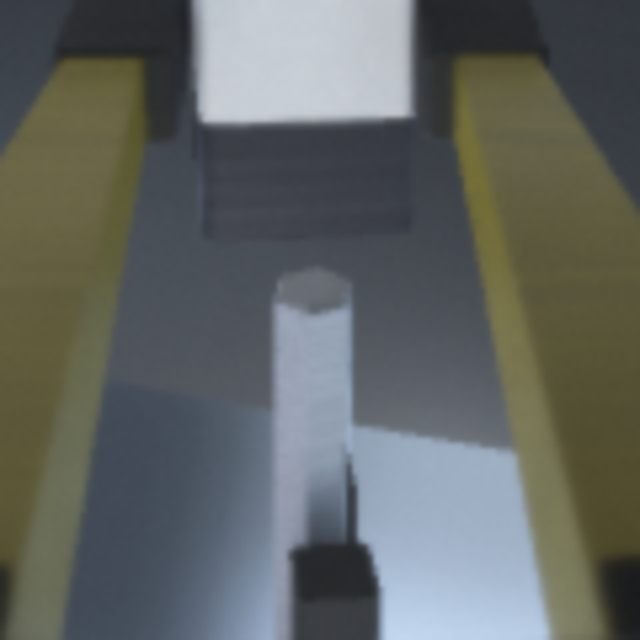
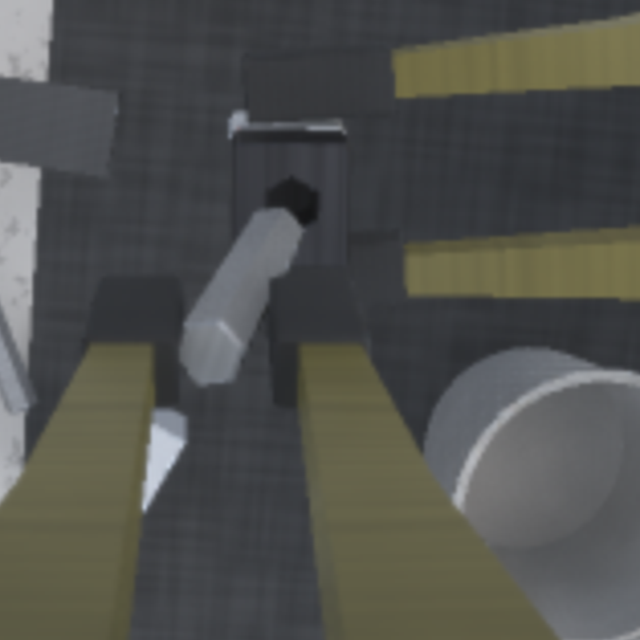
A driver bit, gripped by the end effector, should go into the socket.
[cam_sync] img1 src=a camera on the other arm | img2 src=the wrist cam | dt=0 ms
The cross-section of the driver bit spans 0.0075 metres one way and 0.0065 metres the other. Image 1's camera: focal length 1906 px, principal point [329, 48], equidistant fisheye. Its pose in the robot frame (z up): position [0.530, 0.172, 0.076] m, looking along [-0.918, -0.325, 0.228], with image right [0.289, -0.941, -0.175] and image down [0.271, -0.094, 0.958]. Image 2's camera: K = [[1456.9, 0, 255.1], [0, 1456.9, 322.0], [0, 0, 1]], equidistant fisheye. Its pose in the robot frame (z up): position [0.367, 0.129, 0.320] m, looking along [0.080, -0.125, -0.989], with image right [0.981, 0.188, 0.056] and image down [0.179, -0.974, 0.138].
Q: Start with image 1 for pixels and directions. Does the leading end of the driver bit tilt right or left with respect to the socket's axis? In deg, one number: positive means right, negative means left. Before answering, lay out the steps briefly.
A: Leading end at [314, 287]
20 mm back along its center line: [311, 465]
If it were straight, that would be at [316, 486]
The difference has a component of 4.4 px left
At about 10.83 px/mm, that's 4.4 / 10.83 = 0.4 mm
Its rear end leans asin(0.4 / 20) = 1° that way, so its leading end points right
Answer: 1
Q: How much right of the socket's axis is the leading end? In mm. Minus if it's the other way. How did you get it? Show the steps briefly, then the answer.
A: Leading end at [314, 287], socket at [301, 204]
Gap along the axis ≈ 8.8 mm
Pushed straight in, it lands at [313, 193]
Its miss has a component of 12.2 px right
Scale that way ≈ 11.74 px/mm
Offset = 12.2 / 11.74 = 1.0 mm
Answer: 1.0
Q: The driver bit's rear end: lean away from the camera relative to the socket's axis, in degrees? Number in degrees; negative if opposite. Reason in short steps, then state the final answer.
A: Leading end at [314, 287]
20 mm back along its center line: [311, 465]
If it were straight, that would be at [316, 486]
The difference has a component of 18.0 px farther from the camera
At about 5.27 px/mm, that's 18.0 / 5.27 = 3.4 mm
Its rear end leans asin(3.4 / 20) = 10° that way, so its leading end points closer to the camera
Answer: 10
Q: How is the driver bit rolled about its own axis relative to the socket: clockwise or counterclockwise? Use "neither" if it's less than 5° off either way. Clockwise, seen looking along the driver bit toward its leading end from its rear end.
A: clockwise
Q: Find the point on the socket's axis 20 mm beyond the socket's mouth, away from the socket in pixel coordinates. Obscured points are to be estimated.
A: [303, 414]
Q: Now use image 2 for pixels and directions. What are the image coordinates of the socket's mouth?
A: [291, 206]
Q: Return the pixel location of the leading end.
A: [275, 232]
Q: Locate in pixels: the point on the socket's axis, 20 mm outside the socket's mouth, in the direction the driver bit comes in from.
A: [298, 246]
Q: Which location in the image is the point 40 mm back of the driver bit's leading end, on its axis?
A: [220, 330]
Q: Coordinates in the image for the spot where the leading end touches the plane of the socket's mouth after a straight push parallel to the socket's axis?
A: [273, 215]
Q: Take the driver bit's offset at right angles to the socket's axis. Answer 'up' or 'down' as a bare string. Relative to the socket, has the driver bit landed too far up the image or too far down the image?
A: down
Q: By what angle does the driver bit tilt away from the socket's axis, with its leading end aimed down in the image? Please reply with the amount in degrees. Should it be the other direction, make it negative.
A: 0
